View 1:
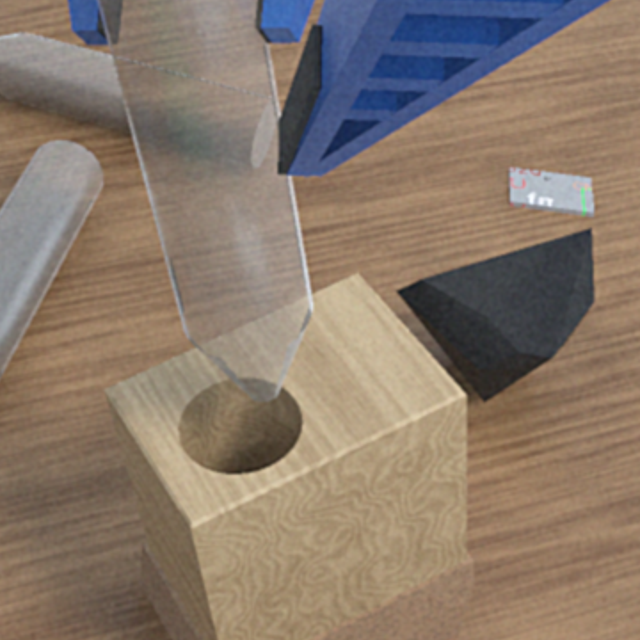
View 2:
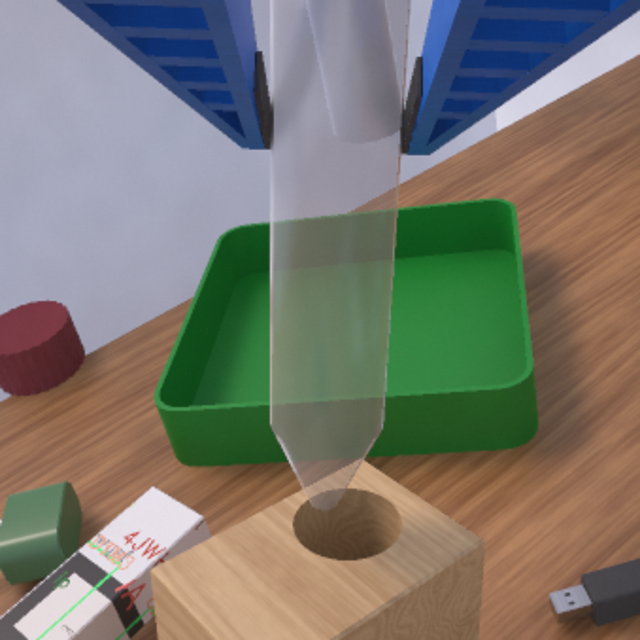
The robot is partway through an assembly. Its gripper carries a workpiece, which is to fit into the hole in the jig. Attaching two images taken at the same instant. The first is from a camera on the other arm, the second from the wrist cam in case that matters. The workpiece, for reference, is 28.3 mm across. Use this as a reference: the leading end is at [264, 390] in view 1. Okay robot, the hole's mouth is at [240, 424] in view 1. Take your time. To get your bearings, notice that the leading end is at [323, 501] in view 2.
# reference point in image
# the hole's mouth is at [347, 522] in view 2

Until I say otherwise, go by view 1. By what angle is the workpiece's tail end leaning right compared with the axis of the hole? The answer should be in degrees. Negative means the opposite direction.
-2
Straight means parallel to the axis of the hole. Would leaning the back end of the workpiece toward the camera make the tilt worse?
No
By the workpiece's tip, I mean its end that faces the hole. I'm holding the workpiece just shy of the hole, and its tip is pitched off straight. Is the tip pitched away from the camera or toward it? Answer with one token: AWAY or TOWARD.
TOWARD
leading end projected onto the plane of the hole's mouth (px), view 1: [268, 417]
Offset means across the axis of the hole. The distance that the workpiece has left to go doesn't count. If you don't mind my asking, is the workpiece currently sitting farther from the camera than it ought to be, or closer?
farther
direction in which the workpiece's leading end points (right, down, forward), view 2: [-0.04, 0.91, 0.41]
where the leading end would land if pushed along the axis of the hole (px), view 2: [324, 530]
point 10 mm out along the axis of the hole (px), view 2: [347, 491]
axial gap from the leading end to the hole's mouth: 9 mm
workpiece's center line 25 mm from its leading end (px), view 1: [247, 313]
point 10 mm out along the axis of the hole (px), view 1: [234, 396]
